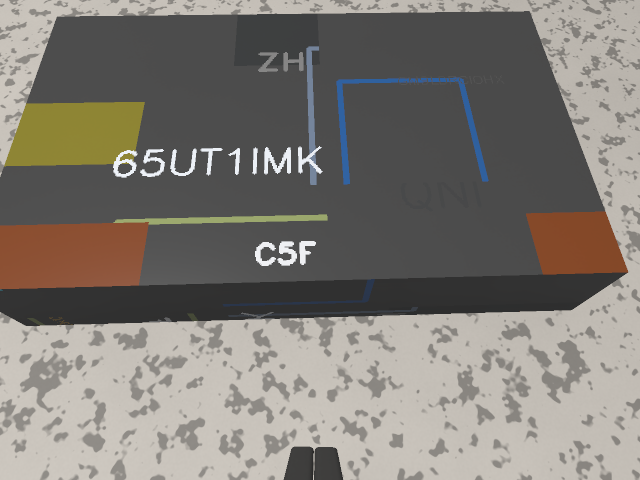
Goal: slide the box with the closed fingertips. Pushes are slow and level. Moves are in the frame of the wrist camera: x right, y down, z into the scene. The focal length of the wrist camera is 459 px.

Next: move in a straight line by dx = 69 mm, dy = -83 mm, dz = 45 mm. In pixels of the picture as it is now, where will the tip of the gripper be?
(531, 134)

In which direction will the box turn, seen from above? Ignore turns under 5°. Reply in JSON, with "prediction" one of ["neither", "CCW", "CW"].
{"prediction": "CCW"}
